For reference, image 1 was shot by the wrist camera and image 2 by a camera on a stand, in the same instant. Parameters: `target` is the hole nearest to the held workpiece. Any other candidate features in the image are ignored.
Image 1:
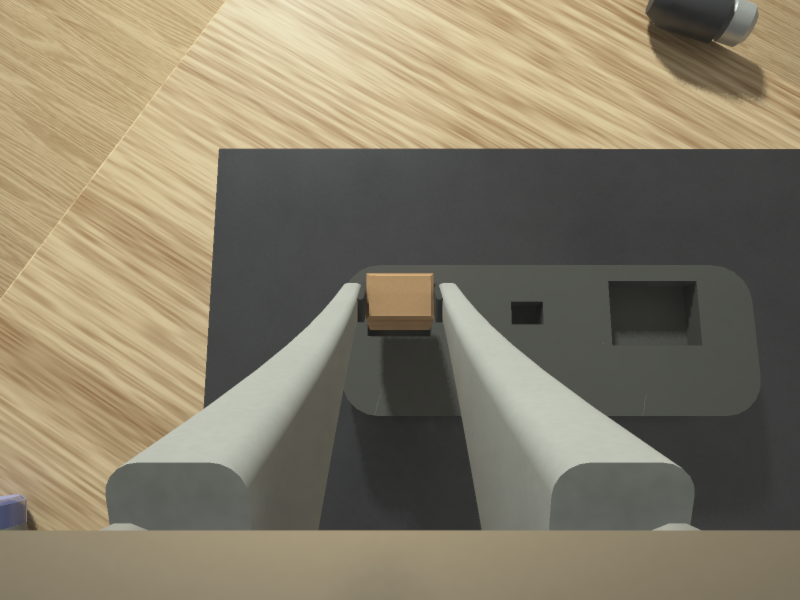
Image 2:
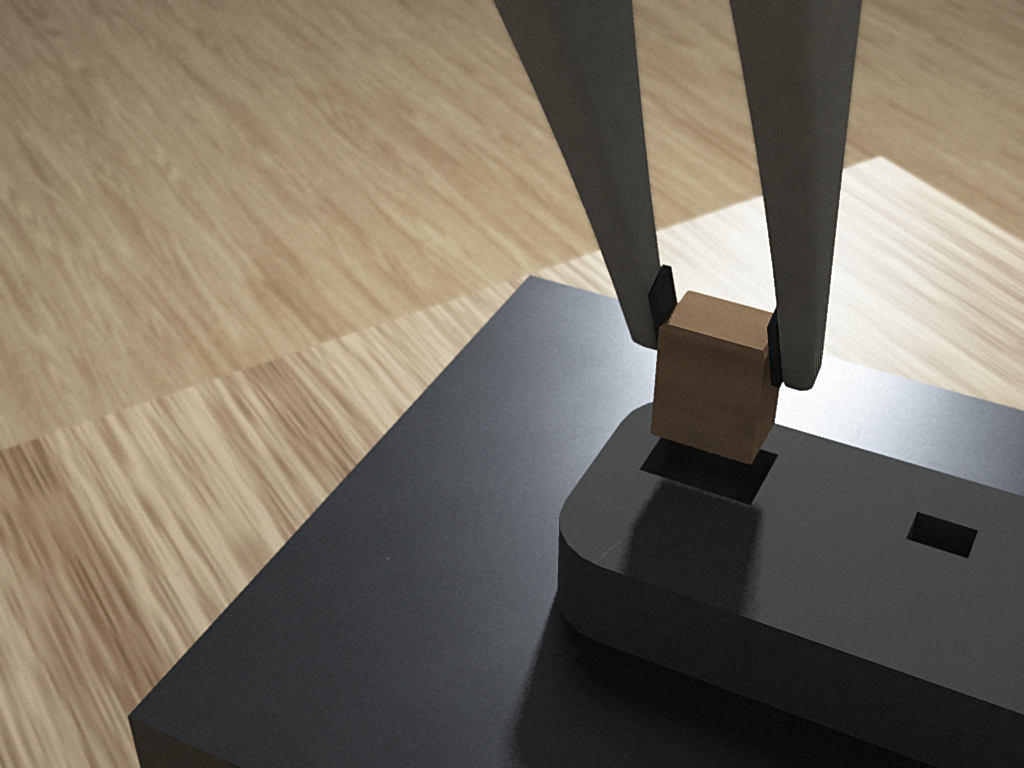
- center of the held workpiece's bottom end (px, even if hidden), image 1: (399,309)
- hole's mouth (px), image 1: (399,313)
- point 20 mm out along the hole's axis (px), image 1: (399,302)
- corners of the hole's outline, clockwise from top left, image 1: (367,290), (431,290), (431,336), (367,336)
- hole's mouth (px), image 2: (709,462)
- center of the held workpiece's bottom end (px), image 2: (712,431)
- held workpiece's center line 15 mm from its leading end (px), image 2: (720,360)
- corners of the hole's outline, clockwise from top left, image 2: (671,421), (778,454), (750,505), (639,469)
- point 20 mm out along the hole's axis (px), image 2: (719,369)
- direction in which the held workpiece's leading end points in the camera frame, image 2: [0.00, 0.80, 0.61]
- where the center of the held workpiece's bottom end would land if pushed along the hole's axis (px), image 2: (709,462)
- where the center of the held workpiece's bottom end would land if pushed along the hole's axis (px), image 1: (399,313)
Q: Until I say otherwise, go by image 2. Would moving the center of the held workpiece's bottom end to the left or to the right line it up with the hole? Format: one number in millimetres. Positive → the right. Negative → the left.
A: 0.0
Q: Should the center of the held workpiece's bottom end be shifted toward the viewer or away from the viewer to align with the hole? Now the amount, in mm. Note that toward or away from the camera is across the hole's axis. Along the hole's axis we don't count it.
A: 0.1 mm away
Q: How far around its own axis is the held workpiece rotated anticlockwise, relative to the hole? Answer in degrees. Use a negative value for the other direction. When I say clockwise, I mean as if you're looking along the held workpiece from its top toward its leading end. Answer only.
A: 0
